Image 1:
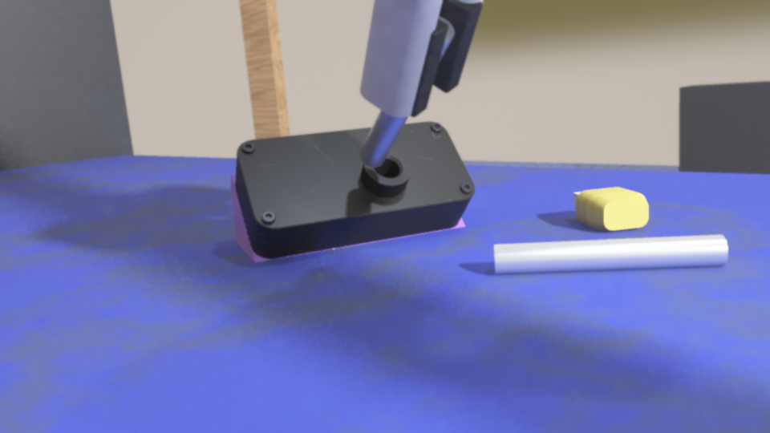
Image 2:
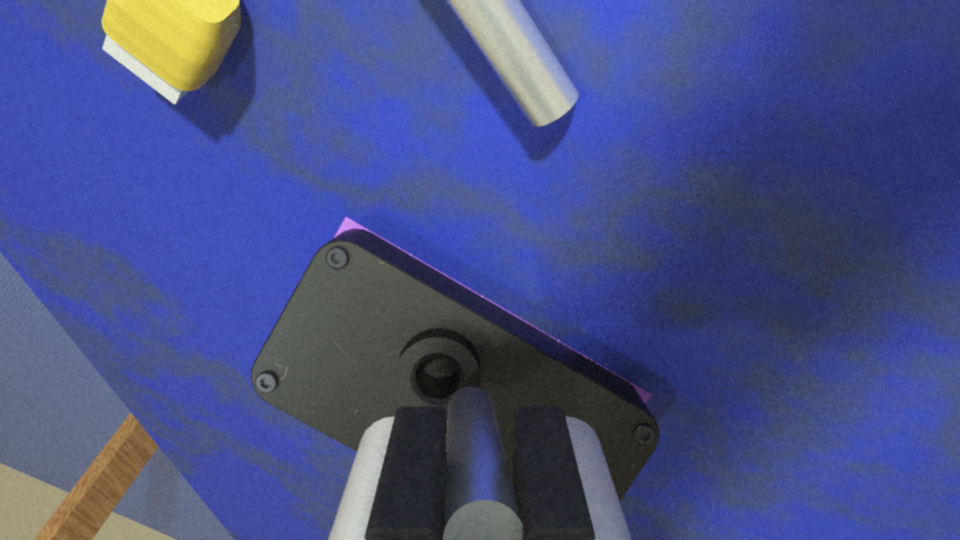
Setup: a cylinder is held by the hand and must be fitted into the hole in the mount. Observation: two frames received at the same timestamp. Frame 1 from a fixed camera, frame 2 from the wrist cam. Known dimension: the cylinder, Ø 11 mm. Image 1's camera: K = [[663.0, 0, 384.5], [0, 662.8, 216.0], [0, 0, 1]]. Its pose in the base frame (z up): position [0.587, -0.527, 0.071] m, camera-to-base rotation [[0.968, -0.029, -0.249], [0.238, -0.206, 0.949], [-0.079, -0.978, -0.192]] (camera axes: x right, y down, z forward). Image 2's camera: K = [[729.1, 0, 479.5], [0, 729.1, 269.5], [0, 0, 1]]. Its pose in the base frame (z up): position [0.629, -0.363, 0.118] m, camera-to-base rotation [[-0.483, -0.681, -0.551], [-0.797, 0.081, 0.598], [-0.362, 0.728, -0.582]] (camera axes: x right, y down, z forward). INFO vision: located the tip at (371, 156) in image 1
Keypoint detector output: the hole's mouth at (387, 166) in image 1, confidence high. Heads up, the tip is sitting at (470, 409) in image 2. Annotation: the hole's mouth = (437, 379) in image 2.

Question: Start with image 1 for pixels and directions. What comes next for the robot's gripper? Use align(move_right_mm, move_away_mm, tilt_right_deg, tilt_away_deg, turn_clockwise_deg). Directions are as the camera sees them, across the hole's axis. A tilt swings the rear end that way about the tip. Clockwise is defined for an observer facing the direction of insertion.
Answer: align(7.9, 5.3, -7, 6, 0)
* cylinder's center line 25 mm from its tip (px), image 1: (389, 122)
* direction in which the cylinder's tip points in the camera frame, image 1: [-0.30, 0.47, 0.83]
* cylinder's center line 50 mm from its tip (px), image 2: (477, 474)
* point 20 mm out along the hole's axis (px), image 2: (432, 408)
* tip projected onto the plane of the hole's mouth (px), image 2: (470, 396)
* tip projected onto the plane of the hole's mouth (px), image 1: (368, 169)
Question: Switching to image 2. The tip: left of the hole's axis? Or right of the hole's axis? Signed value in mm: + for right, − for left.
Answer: 8.7
